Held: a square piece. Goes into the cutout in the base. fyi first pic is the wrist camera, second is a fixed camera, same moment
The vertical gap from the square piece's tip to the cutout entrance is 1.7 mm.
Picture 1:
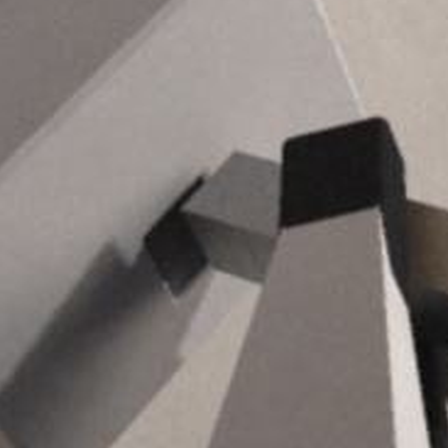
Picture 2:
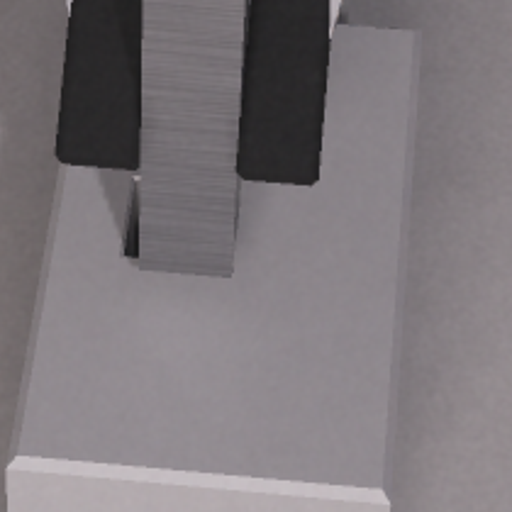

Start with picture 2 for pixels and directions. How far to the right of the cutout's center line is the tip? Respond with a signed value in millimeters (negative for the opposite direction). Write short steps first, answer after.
Tip at (189, 240), cutout at (176, 219)
Gap along the axis ≈ 1.7 mm
Pushed straight in, it lands at (189, 253)
Its miss has a component of 14.2 px to the right
Scale that way ≈ 12.54 px/mm
Offset = 14.2 / 12.54 = 1.1 mm
Answer: 1.1

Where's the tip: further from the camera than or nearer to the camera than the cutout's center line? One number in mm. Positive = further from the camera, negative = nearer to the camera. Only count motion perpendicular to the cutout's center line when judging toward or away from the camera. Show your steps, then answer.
Picture 2: tip at (189, 240), cutout at (176, 219)
Picture 1: tip at (219, 208), cutout at (188, 240)
Let g be the gap along the axis, d the offset away from picture 2's camera, and s the offset to the right in picture 2
s ≈ 1.1 mm
In picture 2 it looks -1.5 mm out along the axis: 0.6 g + 0.8 d = -1.5
In picture 1 it looks 1.6 mm out along the axis: 0.74 g - 0.32 d - 0.6 s = 1.6
Solving: g = 1.7 mm, d = -3.1 mm
Answer: -3.1
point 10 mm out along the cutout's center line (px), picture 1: (274, 269)
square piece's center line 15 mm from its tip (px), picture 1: (354, 250)
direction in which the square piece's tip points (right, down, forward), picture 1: [-0.75, -0.22, 0.63]
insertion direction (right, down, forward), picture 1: [-0.74, -0.22, 0.63]
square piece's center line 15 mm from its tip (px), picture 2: (193, 120)
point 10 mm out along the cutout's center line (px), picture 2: (178, 141)
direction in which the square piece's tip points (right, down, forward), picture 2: [-0.05, 0.74, 0.67]
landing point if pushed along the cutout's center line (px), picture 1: (205, 203)
